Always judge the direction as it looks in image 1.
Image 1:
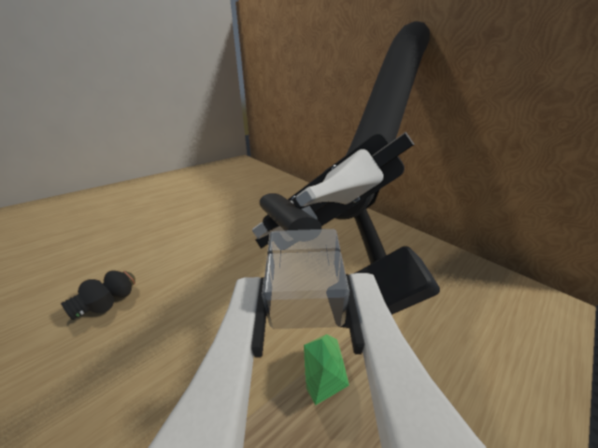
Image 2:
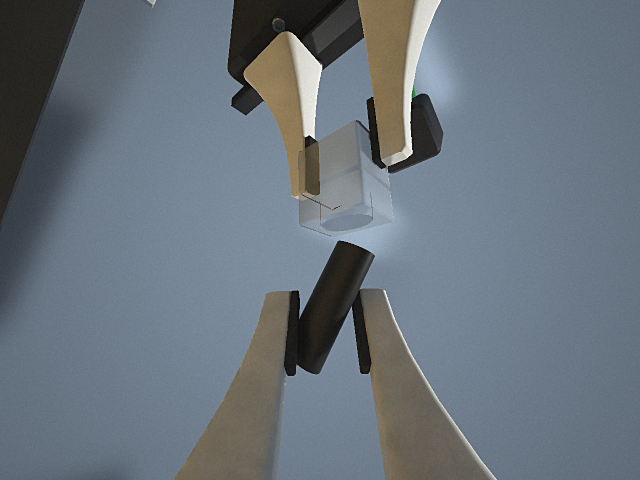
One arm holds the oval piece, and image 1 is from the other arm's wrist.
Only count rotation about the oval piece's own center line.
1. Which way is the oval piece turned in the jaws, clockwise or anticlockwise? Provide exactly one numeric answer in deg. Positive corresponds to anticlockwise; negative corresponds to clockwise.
+27
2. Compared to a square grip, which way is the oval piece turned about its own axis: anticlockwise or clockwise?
anticlockwise
